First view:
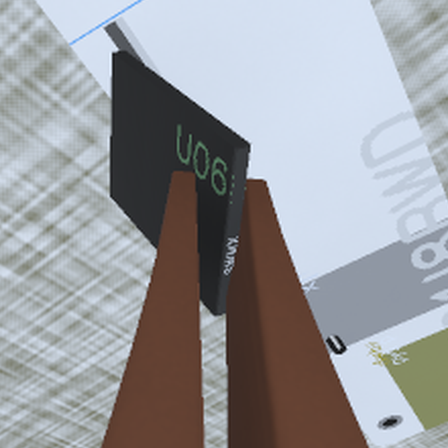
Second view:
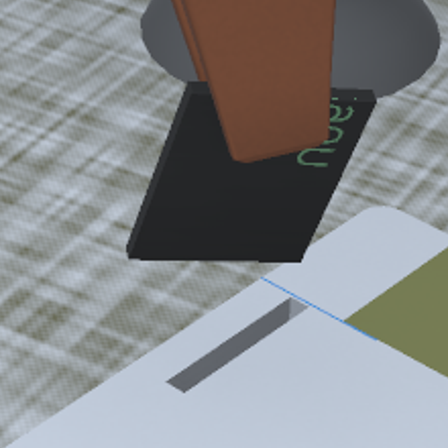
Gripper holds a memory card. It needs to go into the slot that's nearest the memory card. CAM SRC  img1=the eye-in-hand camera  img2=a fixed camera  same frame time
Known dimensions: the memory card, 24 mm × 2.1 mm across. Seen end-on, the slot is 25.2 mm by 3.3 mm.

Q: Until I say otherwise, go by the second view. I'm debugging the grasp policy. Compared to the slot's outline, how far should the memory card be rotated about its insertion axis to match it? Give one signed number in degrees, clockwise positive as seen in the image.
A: -34.8°
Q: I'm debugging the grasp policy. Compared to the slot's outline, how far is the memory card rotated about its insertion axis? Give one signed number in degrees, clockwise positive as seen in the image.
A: 34.8°
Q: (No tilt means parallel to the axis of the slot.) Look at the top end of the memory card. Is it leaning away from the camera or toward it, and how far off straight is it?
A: Toward the camera, 13.2 degrees
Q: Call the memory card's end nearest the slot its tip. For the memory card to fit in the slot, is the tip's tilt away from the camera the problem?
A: Yes
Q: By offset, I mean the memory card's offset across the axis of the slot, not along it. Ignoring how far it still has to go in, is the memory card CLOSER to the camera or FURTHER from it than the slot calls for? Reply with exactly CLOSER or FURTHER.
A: FURTHER
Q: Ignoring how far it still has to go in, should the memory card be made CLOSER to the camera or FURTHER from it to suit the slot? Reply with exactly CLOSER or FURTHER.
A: CLOSER
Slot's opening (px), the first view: (152, 79)
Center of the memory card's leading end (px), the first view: (116, 126)
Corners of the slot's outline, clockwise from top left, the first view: (103, 27), (121, 16), (195, 125), (178, 134)
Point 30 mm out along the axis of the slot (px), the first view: (194, 205)
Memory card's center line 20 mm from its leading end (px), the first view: (181, 188)
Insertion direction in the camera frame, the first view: [-0.11, -0.66, 0.74]
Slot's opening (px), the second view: (239, 343)
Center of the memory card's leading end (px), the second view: (213, 256)
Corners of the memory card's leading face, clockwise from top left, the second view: (125, 248), (296, 251), (300, 263), (127, 260)
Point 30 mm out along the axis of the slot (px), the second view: (247, 153)
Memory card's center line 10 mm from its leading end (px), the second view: (234, 207)
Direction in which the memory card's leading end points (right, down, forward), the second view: [-0.28, 0.61, 0.74]
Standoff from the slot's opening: 9.5 mm
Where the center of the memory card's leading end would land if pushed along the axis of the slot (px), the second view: (211, 313)
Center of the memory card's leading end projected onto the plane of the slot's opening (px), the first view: (107, 91)
